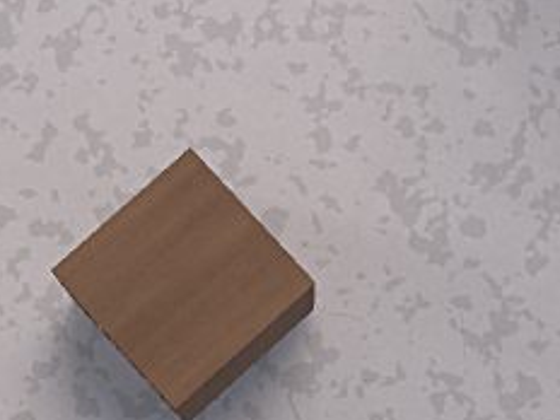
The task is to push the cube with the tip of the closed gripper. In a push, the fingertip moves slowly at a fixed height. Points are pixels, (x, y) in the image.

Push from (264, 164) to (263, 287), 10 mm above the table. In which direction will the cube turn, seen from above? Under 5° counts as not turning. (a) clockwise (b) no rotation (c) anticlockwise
a
